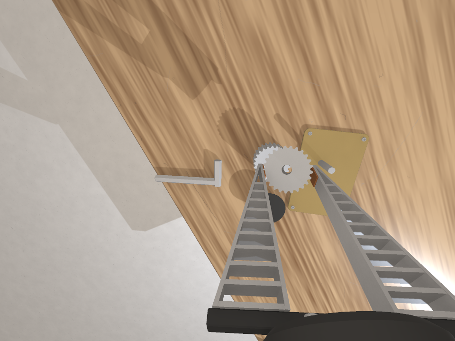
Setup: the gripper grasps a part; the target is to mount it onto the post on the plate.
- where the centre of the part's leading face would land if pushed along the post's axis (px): x=285, y=164
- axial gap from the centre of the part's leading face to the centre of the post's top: 14.9 mm
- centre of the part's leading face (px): x=288, y=168
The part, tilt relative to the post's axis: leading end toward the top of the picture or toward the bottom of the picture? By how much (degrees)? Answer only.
14° down
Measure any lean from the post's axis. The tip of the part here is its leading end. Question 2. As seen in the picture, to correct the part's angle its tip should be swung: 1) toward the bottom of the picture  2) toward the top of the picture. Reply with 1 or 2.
2
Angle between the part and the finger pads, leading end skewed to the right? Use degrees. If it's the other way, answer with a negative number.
19
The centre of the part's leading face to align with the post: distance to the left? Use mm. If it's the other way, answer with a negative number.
-43.8
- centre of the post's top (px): x=331, y=170
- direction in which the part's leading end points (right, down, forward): [0.35, -0.05, 0.94]
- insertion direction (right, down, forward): [0.11, -0.30, 0.95]
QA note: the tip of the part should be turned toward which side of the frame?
Left
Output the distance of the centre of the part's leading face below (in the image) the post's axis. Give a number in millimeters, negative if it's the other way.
-5.1
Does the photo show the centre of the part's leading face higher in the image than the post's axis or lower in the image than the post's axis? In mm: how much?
5.1 mm higher
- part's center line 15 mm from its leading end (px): x=287, y=169
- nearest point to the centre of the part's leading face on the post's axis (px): x=338, y=175
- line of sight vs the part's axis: 3°
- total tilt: 20°
